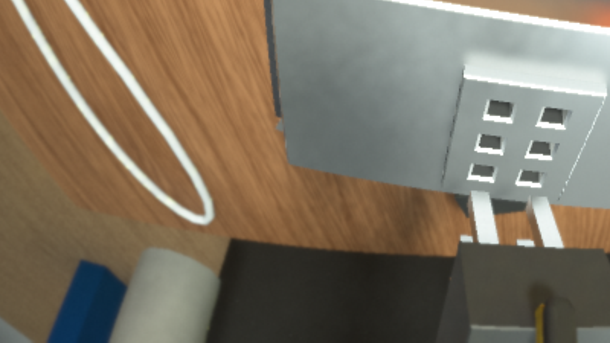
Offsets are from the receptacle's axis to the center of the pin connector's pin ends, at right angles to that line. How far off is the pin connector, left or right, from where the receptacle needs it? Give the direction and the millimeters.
4.3 mm left

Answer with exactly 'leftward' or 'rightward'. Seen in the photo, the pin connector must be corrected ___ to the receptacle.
rightward

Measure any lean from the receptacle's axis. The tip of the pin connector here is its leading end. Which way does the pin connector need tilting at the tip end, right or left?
Right

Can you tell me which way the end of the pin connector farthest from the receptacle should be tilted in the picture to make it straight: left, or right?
Left

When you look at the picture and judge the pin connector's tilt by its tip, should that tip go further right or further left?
The tip should go further right.

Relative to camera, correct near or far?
Near

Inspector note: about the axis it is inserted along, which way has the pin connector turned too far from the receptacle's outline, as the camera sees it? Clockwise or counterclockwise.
clockwise

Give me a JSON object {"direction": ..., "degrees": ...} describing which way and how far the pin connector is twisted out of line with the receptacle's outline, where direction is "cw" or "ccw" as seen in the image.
{"direction": "cw", "degrees": 3}

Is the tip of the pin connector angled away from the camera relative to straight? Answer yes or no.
yes

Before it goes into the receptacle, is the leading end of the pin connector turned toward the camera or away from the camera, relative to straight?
away

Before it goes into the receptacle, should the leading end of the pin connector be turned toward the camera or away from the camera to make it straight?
toward
